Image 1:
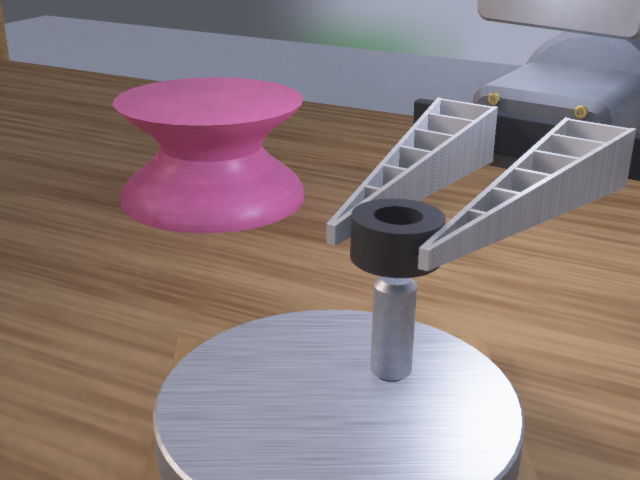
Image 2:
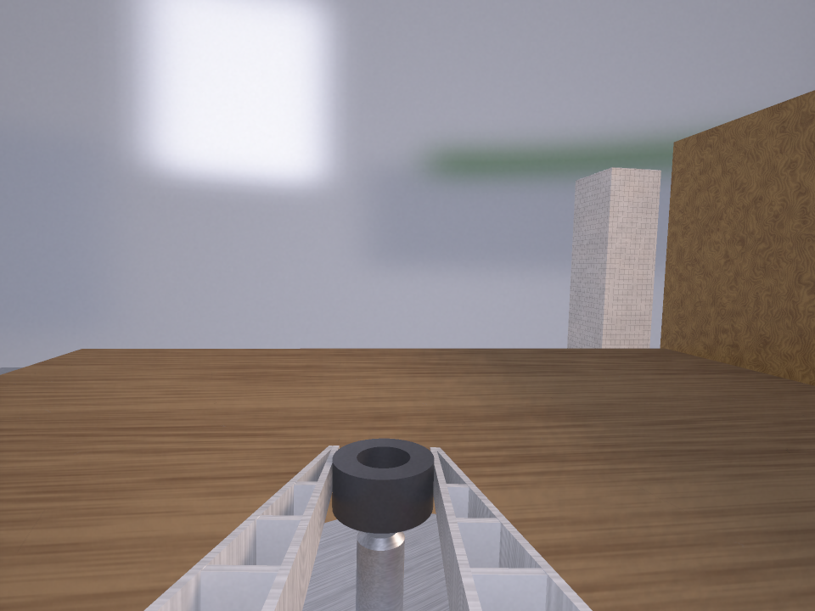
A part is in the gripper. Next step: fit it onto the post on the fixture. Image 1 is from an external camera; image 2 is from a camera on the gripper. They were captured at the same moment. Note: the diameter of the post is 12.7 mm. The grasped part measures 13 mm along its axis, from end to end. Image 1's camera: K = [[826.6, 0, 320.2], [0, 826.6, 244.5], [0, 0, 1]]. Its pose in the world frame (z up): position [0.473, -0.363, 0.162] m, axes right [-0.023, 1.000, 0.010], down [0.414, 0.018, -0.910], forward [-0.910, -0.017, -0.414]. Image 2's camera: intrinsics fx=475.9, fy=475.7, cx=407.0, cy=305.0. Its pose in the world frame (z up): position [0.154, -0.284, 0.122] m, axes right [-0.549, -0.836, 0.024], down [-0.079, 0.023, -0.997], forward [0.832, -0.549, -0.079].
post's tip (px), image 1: (395,278)
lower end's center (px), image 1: (395,258)
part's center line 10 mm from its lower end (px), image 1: (397,226)
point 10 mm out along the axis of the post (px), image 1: (397,247)
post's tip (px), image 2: (381,529)
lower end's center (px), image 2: (382,506)
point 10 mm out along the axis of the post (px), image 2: (381,492)
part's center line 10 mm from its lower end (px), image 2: (383,469)
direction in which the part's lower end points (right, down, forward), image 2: [-0.02, 1.00, 0.09]
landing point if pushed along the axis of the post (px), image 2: (382,529)
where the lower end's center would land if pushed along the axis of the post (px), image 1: (394,278)

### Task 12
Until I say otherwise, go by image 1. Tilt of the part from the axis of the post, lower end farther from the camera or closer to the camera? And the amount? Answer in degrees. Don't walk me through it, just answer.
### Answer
0°

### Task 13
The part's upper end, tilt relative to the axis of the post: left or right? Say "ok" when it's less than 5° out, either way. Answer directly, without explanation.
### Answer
ok

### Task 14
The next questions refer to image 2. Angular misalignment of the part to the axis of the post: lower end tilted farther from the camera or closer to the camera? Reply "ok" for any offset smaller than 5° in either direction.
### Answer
ok
